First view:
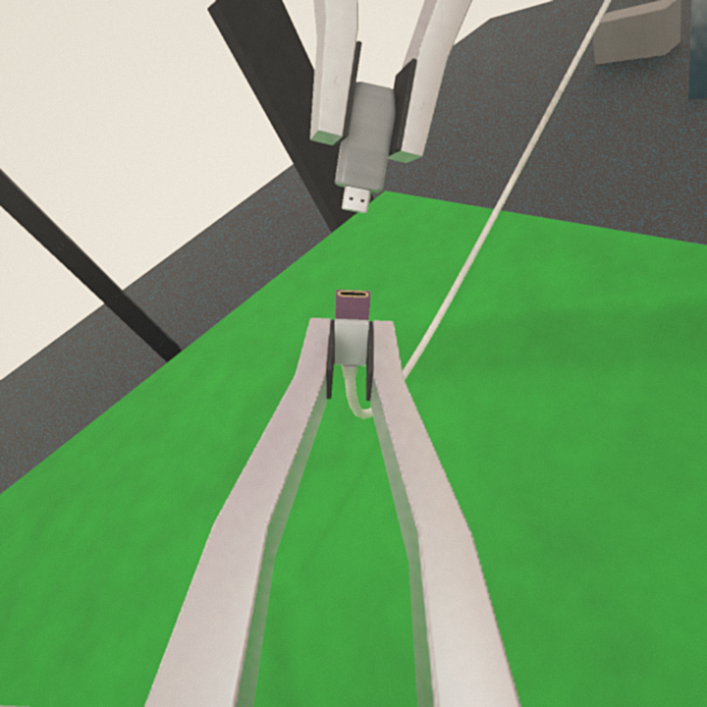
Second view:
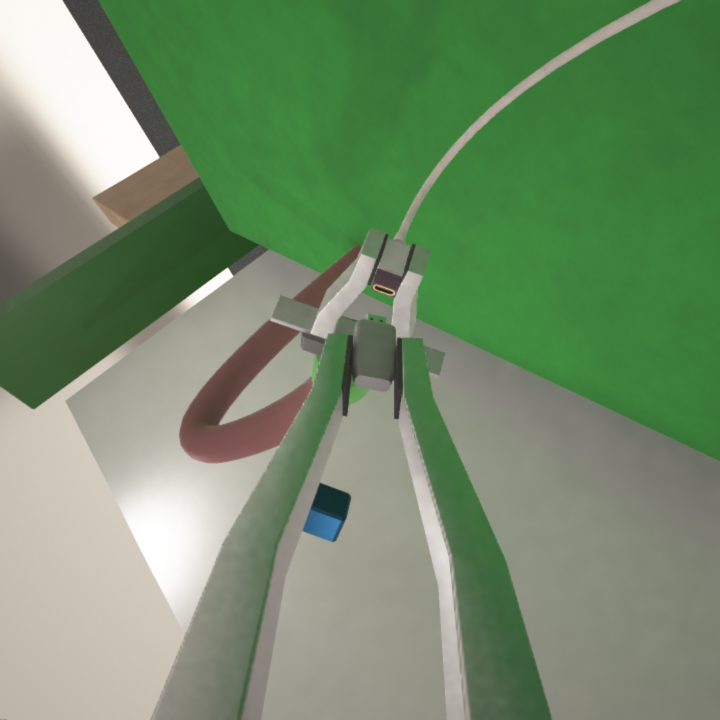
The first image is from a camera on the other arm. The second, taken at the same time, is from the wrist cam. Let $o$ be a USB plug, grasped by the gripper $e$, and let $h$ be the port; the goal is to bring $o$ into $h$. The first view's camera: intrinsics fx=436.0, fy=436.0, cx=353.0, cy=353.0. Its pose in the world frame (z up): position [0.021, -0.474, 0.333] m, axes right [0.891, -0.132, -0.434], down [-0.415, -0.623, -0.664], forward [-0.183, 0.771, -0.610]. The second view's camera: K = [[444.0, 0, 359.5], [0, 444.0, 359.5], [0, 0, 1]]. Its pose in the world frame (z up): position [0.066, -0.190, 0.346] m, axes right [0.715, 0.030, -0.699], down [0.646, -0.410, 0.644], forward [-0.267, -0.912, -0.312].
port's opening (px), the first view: [353, 293]
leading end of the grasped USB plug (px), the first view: [354, 211]
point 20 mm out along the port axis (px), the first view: [355, 233]
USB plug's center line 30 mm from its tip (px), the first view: [371, 109]
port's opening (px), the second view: [383, 290]
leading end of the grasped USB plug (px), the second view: [376, 317]
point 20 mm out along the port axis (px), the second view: [372, 327]
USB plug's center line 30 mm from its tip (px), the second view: [373, 371]
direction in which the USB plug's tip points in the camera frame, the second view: [0.06, -0.67, 0.74]
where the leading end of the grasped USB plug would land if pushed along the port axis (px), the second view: [390, 272]
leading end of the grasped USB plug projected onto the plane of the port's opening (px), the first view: [352, 277]
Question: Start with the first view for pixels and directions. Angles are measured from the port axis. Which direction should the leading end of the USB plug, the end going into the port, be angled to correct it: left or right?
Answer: right
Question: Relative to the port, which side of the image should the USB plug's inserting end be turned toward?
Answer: Right
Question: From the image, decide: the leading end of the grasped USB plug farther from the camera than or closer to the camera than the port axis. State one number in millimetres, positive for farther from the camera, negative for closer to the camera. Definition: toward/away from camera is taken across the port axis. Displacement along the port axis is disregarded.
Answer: 12.5
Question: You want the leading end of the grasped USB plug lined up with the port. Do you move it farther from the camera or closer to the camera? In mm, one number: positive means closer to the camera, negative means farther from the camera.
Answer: 12.5
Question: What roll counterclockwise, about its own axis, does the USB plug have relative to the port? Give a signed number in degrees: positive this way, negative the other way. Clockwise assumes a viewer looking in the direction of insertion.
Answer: 4
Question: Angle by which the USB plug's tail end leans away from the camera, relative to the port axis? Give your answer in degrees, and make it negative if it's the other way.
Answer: 21
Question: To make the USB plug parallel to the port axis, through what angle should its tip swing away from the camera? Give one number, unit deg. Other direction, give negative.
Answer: 21
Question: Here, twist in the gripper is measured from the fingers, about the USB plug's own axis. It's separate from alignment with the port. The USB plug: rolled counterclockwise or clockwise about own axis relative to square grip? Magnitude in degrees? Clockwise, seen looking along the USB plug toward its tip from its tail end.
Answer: clockwise, 10°
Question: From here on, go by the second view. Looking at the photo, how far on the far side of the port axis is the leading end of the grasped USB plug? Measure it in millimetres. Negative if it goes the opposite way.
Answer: -12.5
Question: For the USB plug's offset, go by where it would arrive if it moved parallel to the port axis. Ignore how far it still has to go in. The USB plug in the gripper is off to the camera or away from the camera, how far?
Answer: To the camera, 12.5 mm.
